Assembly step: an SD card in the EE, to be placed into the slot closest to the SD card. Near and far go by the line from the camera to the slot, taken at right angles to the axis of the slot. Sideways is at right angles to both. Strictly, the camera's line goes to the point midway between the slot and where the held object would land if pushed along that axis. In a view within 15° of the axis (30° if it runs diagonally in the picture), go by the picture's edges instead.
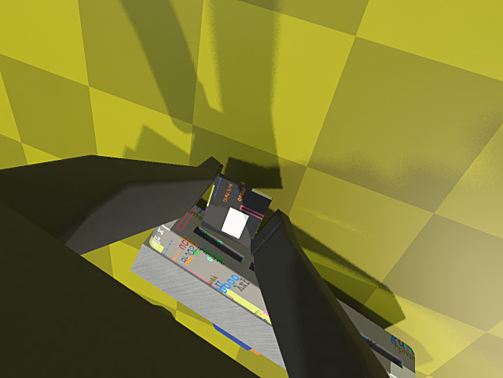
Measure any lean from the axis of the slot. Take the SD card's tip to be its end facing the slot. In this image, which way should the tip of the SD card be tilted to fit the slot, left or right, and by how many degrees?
Left, 10 degrees

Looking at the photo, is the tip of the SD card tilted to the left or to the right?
To the right.

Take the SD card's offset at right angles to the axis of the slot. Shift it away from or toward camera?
Toward

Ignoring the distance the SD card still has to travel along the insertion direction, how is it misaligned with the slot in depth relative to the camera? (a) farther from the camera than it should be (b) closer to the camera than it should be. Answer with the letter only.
a

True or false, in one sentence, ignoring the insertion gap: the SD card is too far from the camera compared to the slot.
True, it is too far from the camera.
